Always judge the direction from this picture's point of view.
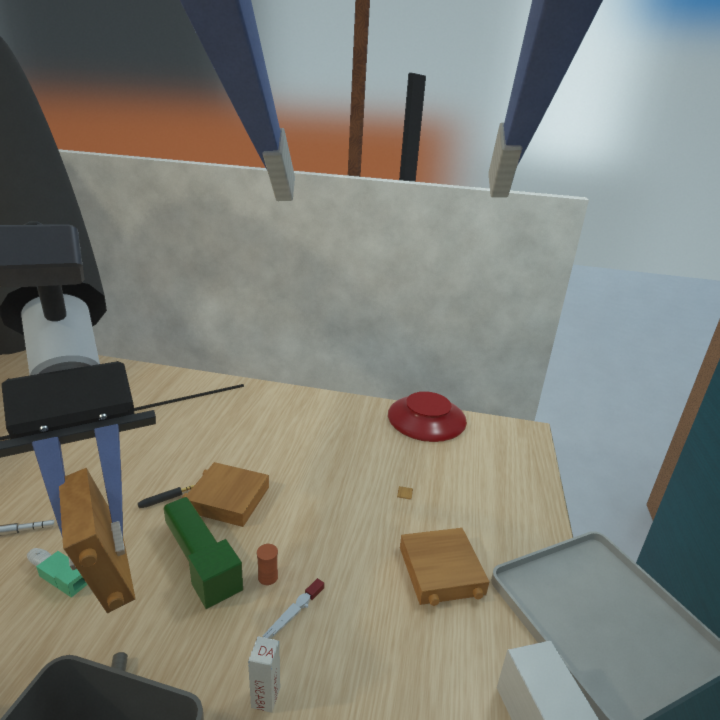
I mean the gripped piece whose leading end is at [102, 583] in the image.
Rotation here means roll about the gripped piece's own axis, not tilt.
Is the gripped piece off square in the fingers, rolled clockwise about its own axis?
no
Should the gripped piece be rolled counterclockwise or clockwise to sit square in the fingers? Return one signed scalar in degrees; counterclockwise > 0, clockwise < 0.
-12
